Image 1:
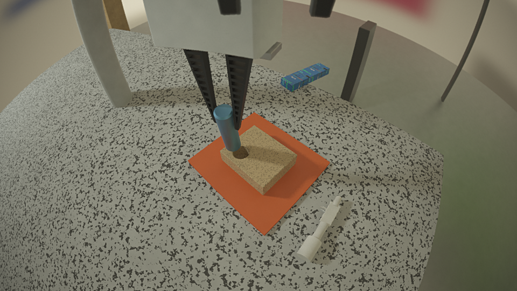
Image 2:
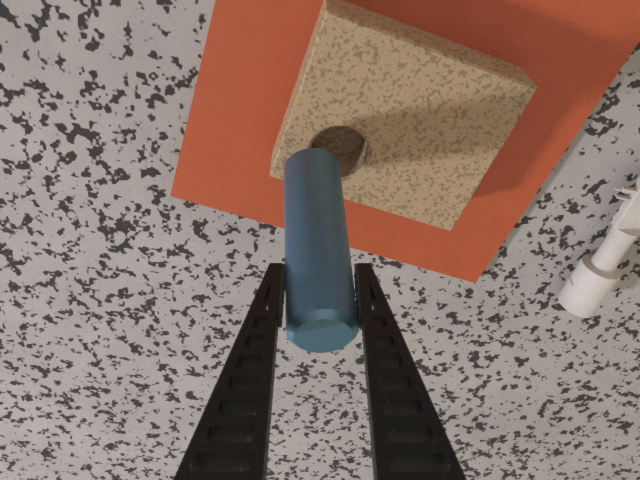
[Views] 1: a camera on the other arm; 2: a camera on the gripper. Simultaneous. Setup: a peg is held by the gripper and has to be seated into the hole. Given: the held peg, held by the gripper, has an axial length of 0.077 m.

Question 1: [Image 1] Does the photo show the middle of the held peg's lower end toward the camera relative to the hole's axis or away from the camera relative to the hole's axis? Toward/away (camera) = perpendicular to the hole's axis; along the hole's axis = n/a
Away
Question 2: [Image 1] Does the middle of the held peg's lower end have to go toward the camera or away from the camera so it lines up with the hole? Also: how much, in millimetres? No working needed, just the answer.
5.6 mm toward
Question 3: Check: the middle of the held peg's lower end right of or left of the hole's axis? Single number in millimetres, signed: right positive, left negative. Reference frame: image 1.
-9.3
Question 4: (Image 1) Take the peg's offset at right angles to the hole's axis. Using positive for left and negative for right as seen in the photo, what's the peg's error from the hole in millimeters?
+9.3 mm
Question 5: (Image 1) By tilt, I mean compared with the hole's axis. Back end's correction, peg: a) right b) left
a
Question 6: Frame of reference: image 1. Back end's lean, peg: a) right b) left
b
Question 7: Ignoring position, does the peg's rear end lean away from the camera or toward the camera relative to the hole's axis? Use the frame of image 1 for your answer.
Toward
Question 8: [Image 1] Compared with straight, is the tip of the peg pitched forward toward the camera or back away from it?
The tip is pitched back away from the camera.
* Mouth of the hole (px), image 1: (241, 151)
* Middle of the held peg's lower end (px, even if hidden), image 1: (233, 145)
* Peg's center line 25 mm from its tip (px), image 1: (230, 135)
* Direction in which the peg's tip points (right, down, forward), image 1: [0.04, 0.47, 0.88]
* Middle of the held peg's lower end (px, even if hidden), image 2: (311, 167)
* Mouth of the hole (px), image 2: (339, 153)
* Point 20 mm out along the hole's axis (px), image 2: (340, 179)
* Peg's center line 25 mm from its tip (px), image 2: (314, 212)
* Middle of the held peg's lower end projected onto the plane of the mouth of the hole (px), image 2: (311, 155)
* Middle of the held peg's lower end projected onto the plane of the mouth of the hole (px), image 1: (234, 149)
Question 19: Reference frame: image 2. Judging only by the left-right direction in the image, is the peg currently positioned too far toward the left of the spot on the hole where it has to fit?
Yes
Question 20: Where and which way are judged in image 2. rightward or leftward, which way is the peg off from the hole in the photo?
leftward
